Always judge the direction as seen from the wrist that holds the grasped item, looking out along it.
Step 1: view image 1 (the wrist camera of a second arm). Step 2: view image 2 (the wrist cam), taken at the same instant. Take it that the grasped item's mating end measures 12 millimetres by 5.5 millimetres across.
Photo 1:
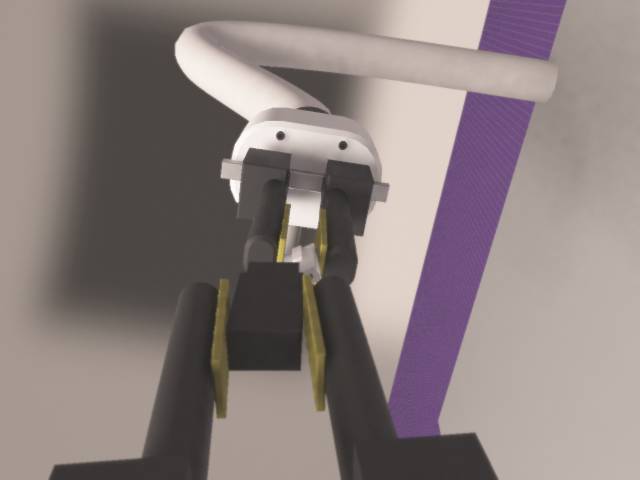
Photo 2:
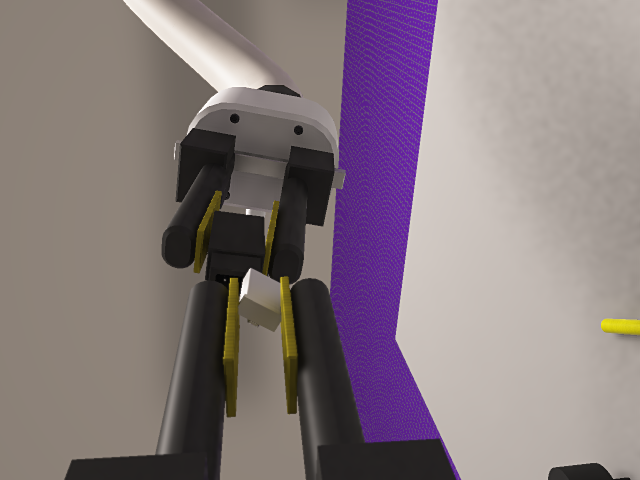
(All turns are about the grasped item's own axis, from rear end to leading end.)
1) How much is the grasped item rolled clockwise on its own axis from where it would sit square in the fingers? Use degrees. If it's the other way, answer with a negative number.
30
